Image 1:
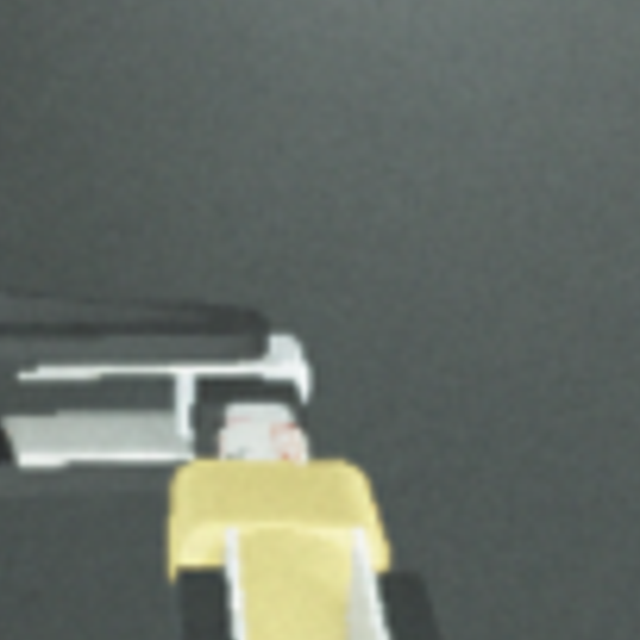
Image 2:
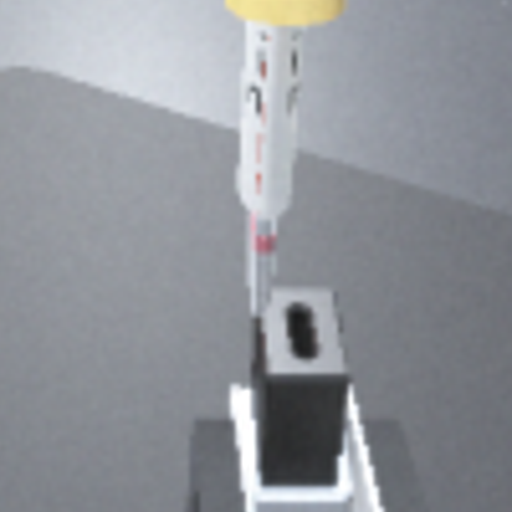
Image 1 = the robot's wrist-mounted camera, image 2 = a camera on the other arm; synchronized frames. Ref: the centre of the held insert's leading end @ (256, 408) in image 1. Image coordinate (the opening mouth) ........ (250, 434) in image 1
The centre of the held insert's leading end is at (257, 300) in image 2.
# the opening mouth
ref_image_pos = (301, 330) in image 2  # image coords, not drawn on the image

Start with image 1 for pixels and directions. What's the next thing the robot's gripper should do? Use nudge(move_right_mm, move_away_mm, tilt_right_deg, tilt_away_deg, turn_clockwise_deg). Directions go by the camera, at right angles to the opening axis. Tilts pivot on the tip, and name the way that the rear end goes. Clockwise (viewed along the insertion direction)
nudge(-1.5, 4.4, 2, 1, 0)
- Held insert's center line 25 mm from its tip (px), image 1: (264, 469)
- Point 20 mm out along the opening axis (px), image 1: (263, 483)
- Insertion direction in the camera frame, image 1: [-0.02, -0.24, 0.97]
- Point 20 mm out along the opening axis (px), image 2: (315, 161)
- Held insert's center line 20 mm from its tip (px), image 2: (268, 130)
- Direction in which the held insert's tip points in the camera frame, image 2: [0.00, 0.80, 0.60]
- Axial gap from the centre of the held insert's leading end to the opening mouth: 3.7 mm
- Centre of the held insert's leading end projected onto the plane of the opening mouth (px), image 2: (255, 329)
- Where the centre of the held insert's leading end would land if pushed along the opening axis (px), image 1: (254, 400)

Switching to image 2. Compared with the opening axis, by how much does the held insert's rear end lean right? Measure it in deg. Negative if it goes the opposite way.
0.3

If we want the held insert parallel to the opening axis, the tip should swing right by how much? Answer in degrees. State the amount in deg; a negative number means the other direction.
0.3
